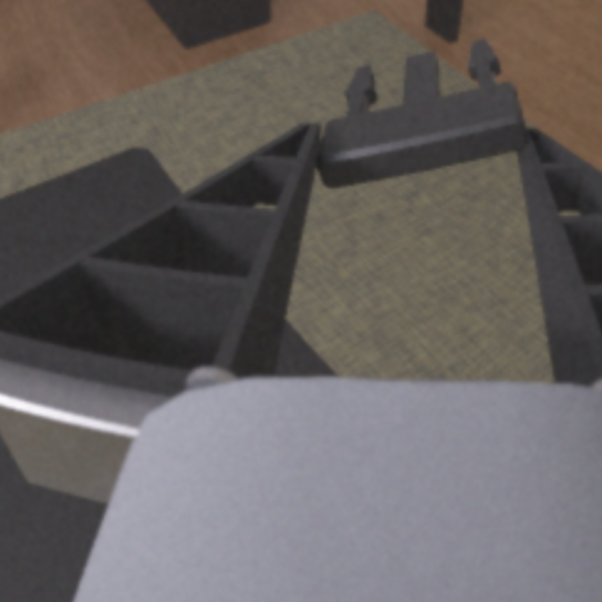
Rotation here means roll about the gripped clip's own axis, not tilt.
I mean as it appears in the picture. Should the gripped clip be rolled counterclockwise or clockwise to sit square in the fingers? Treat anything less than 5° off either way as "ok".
Clockwise

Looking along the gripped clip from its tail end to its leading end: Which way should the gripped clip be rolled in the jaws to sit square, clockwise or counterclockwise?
Clockwise

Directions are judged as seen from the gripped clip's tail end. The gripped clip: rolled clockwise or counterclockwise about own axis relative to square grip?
Counterclockwise
